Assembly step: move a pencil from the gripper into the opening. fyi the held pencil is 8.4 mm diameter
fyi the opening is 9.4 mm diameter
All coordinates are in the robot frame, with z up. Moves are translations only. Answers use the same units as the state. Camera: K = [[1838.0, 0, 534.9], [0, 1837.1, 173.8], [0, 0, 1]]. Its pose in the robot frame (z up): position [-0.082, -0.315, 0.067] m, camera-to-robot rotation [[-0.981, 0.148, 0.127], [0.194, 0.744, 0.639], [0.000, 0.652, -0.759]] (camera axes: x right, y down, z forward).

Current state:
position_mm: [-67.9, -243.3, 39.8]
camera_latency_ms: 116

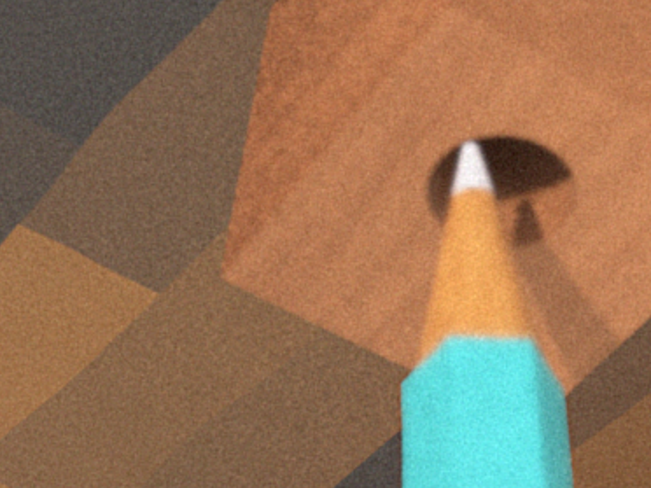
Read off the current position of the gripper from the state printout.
[-67.9, -243.3, 39.8]
